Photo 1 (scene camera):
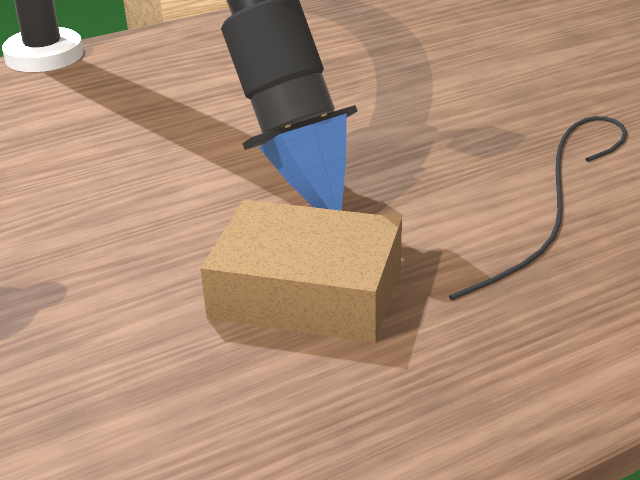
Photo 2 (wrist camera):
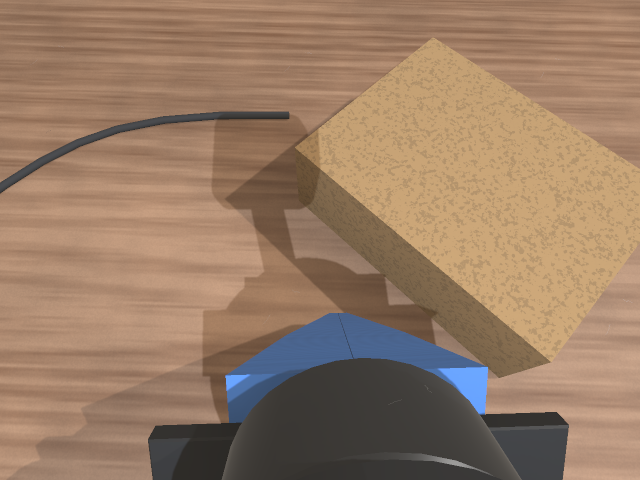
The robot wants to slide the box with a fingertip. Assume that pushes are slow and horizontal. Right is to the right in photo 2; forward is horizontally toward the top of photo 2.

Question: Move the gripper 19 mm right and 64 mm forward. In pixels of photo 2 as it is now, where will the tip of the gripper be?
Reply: (374, 200)

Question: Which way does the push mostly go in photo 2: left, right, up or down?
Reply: up

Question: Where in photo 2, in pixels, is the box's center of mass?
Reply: (464, 197)

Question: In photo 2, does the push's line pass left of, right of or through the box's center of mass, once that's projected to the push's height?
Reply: Left of it

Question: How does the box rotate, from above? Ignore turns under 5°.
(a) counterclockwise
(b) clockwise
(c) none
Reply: b

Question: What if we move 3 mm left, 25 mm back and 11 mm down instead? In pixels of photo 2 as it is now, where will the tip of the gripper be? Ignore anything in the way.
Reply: (331, 395)
